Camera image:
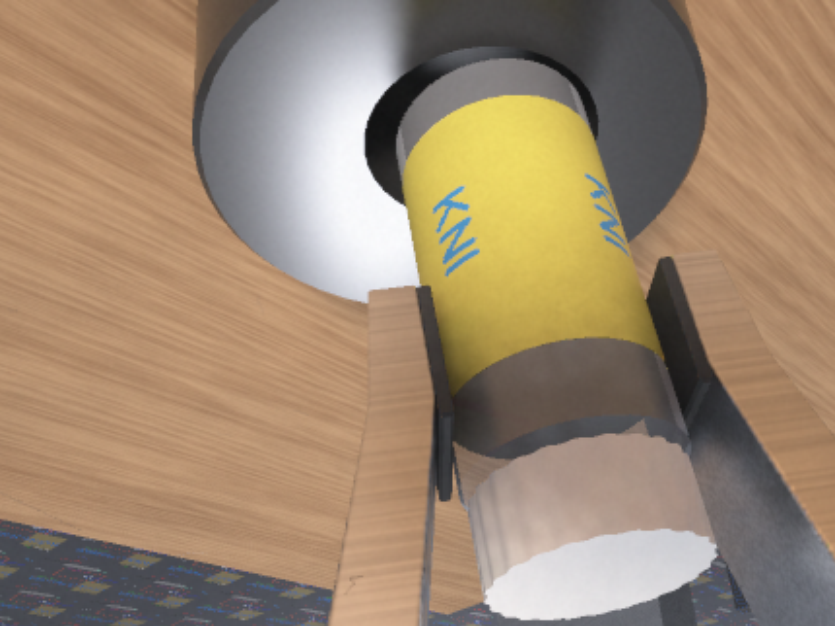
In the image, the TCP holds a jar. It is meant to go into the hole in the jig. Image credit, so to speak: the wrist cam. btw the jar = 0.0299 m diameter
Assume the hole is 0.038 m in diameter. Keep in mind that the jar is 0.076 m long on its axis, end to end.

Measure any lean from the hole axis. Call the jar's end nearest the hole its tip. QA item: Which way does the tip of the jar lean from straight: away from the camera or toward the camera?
The tip leans 2° away from the camera.
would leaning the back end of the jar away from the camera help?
yes
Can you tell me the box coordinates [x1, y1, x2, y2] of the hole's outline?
[363, 46, 598, 221]
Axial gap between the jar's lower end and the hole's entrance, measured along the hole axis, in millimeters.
1 mm
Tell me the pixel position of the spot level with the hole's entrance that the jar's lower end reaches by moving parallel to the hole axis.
(487, 124)
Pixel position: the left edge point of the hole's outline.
(366, 161)
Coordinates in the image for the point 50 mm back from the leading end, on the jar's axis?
(555, 399)
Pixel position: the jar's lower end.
(488, 130)
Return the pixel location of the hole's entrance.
(481, 143)
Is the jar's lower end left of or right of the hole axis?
right
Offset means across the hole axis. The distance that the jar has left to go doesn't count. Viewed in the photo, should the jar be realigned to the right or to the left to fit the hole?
Left
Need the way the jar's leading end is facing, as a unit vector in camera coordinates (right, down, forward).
[-0.16, -0.87, 0.46]
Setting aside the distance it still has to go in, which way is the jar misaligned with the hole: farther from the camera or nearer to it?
Nearer
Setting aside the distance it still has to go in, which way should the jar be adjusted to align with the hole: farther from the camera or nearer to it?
Farther
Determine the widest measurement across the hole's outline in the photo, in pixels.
236 px
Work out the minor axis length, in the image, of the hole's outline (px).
172 px
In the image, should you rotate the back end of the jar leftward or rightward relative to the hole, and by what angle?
Leftward, 5°
